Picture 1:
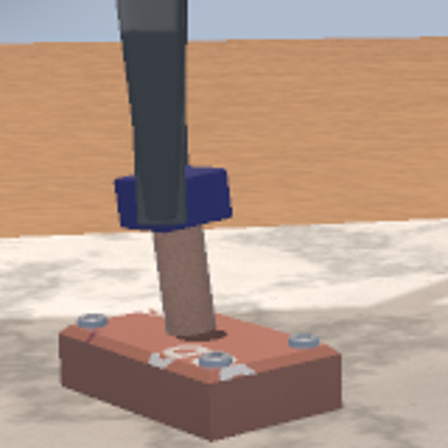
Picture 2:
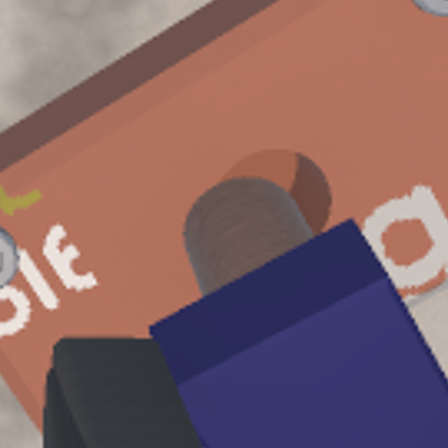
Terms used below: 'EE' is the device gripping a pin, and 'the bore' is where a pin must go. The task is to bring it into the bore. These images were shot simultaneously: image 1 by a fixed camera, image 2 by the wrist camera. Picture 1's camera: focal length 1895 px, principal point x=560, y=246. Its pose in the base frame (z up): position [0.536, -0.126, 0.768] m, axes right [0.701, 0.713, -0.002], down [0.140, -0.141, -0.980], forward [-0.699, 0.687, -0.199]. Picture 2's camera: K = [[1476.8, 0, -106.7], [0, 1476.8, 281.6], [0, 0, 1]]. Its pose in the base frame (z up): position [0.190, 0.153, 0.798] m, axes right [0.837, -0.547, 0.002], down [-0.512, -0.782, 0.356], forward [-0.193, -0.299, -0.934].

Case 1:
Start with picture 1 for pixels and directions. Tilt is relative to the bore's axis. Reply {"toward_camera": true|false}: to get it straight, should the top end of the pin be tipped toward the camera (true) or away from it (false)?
{"toward_camera": true}

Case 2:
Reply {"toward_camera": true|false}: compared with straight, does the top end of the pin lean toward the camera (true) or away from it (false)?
{"toward_camera": false}

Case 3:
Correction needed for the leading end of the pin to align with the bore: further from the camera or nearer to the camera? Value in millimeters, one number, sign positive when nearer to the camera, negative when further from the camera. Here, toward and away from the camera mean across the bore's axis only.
2.7

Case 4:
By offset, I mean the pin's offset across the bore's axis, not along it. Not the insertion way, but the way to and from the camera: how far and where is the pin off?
2.7 mm too far from the camera

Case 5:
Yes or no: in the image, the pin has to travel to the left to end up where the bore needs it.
No

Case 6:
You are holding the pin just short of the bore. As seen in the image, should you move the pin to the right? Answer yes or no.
Yes
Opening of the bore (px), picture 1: x=201, y=335
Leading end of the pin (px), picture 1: x=191, y=329
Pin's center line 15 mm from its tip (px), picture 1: x=182, y=262
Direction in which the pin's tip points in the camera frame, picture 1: [0.10, 0.98, 0.19]
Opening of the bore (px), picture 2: x=271, y=206
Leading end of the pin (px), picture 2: x=242, y=230
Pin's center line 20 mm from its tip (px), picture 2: x=287, y=331
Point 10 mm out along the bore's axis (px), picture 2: x=298, y=242
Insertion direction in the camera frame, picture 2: [0.00, -0.36, 0.93]
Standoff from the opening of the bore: 0.7 mm
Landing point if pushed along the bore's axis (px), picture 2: x=240, y=228
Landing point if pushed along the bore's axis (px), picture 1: x=191, y=332
